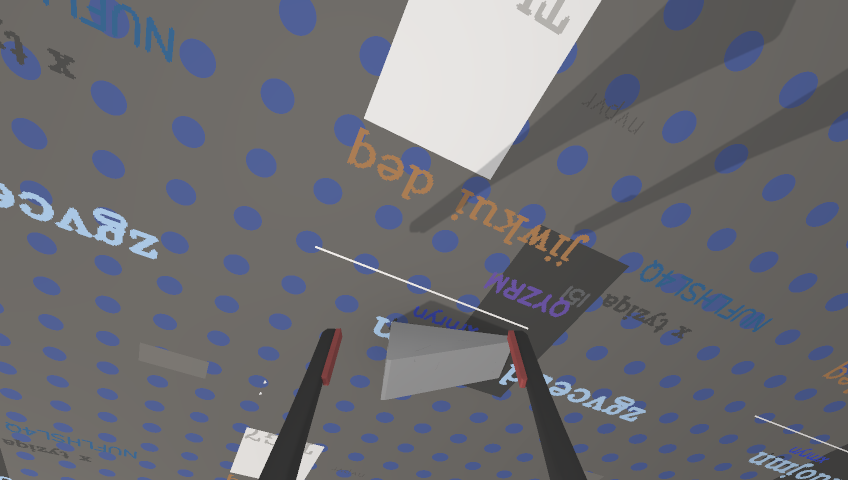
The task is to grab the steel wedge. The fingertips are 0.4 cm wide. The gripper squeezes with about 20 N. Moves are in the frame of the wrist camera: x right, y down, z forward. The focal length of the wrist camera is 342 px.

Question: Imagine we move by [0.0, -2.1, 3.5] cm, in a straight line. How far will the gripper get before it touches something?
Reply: About 3.7 cm

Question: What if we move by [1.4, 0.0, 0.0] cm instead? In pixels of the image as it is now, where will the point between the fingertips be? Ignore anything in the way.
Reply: [463, 332]
